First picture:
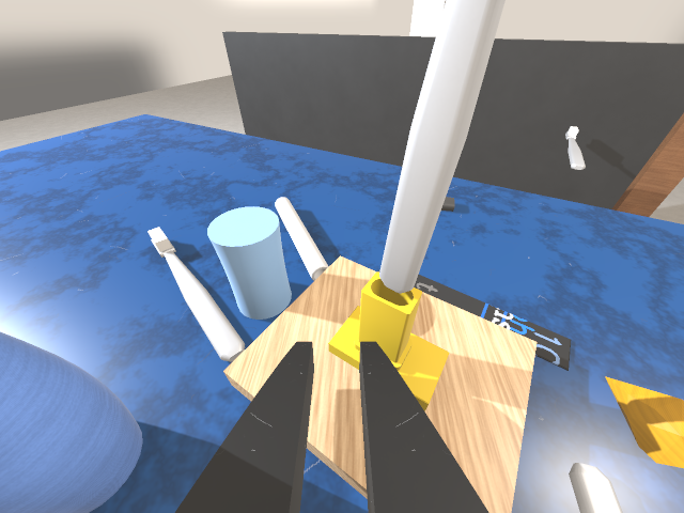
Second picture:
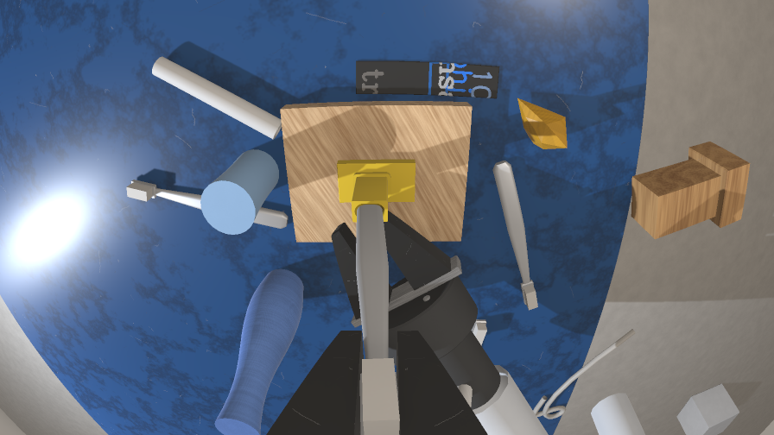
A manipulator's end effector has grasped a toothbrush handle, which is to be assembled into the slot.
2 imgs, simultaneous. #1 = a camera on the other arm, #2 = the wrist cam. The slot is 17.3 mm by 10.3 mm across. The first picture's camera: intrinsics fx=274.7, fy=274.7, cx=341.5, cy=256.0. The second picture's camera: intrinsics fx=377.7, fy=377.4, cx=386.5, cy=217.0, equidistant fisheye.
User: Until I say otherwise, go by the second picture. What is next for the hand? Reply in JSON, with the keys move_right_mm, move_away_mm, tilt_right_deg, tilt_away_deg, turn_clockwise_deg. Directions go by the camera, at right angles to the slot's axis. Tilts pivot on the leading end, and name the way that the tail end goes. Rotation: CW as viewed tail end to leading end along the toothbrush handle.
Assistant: {"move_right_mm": 0.4, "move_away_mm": 2.6, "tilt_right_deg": -3, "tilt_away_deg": 1, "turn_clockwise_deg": 0}
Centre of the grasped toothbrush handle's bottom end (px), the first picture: (394, 286)
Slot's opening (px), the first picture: (391, 291)
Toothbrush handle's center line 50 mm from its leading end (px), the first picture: (428, 166)
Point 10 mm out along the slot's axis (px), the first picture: (394, 273)
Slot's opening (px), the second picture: (369, 211)
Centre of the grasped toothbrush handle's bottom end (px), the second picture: (369, 207)
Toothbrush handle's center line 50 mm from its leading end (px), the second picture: (371, 256)
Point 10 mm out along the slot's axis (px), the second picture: (369, 220)
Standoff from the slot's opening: 0.4 mm
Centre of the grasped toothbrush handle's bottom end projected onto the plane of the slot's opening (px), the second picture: (369, 207)
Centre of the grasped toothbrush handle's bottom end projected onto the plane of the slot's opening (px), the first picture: (394, 287)
